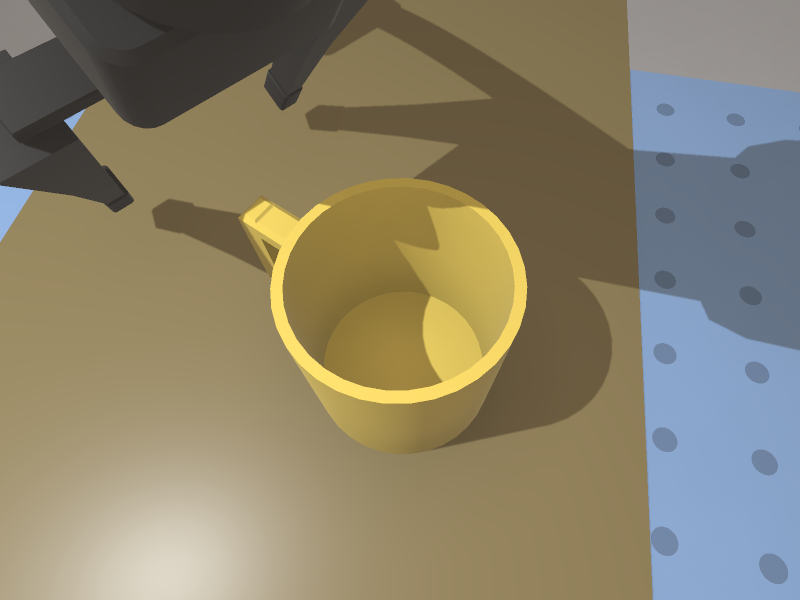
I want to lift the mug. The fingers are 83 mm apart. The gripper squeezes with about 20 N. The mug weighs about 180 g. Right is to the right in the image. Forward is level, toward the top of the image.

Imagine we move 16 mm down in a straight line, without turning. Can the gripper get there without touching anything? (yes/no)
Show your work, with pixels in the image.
Path of the gripper's tip: (201, 140) to (213, 163)
Height above the table: 25 mm to 9 mm
Nothing is in the way.
Answer: yes
